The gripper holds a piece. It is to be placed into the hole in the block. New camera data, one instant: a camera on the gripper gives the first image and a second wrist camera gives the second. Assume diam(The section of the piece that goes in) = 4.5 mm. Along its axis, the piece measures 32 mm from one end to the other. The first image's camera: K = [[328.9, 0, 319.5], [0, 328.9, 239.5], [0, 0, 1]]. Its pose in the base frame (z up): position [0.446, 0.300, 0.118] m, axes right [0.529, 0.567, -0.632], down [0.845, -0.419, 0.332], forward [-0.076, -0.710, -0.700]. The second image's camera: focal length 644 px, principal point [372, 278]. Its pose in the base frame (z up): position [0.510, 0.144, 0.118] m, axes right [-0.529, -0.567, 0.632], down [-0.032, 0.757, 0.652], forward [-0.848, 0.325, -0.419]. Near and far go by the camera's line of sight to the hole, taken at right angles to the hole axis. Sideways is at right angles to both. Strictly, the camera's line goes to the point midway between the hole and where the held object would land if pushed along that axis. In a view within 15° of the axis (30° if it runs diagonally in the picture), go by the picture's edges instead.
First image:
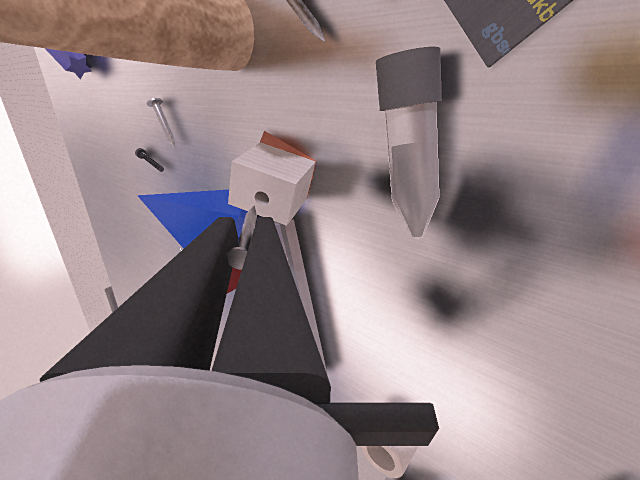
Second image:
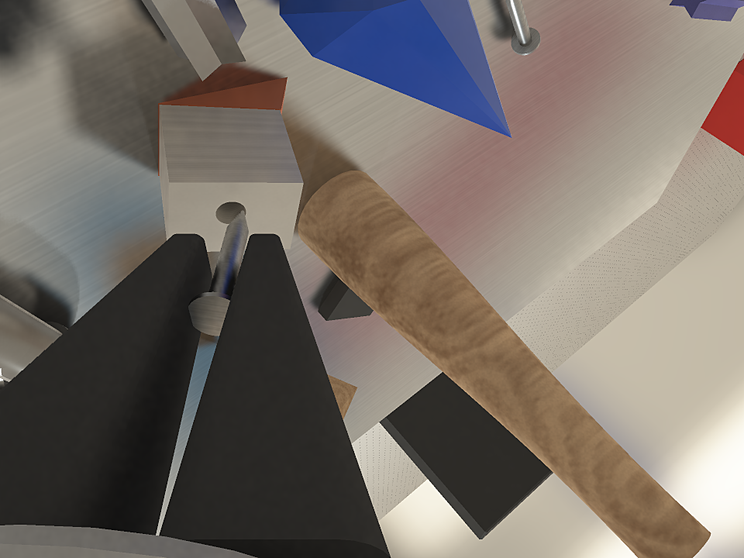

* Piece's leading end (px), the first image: [254, 206]
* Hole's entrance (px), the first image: [261, 198]
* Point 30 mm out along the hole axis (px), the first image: [225, 234]
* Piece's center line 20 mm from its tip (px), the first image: [245, 237]
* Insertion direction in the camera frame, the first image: [0.28, -0.52, 0.81]
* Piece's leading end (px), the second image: [242, 211]
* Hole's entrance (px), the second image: [231, 213]
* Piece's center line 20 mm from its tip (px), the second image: [226, 273]
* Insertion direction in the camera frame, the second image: [-0.28, -0.74, 0.62]
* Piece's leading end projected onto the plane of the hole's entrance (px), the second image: [240, 202]
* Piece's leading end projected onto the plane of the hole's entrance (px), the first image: [257, 203]
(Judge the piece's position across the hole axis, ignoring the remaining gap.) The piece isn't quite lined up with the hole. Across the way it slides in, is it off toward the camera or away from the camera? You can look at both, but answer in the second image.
toward
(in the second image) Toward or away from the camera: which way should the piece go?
Away from the camera
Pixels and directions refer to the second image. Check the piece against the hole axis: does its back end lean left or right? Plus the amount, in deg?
16 deg left
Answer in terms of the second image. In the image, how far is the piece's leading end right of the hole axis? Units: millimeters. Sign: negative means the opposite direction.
2.5
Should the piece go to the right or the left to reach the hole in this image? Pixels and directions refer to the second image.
The left
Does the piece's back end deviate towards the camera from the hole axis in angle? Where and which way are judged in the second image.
Yes
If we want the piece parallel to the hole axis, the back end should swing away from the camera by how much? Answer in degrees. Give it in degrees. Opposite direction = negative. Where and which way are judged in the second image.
9
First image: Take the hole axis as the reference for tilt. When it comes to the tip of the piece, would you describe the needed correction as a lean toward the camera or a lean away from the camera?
Toward
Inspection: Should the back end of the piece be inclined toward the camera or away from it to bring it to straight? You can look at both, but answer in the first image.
The back end should be inclined 5° away from the camera.
